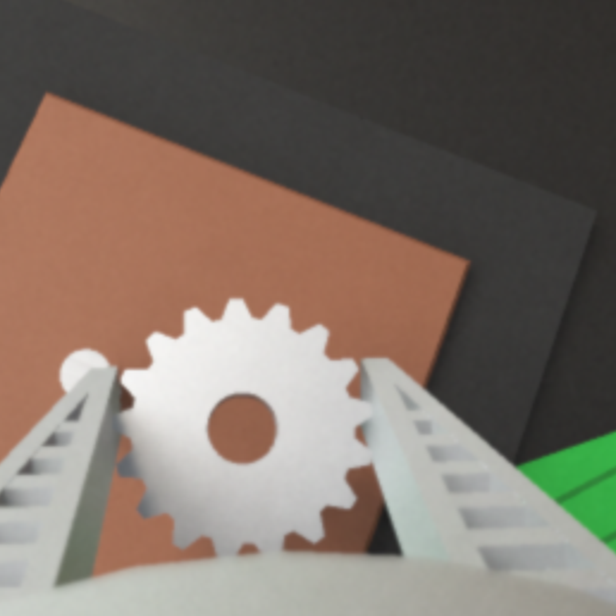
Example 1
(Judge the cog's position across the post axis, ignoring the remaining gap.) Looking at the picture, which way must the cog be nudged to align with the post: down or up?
Up
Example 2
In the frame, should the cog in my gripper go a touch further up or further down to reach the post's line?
up
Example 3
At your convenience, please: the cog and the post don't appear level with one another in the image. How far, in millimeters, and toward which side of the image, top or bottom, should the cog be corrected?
Toward the top, 9.7 mm
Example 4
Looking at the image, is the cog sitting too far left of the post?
No
